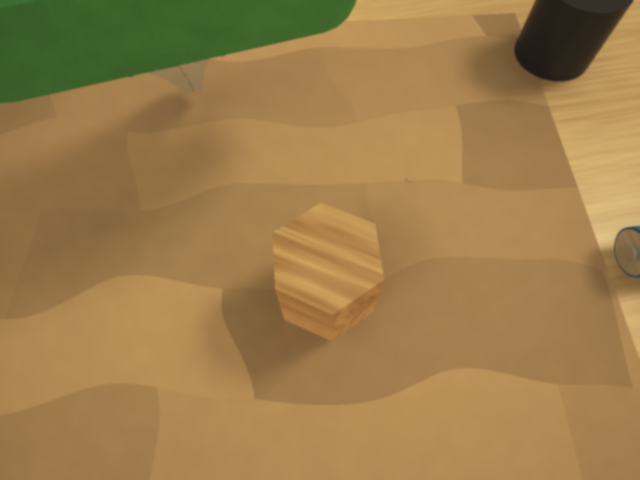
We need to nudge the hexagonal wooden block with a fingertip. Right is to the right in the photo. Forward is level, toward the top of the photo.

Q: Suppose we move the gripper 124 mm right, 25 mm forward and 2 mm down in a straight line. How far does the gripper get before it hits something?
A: All the way
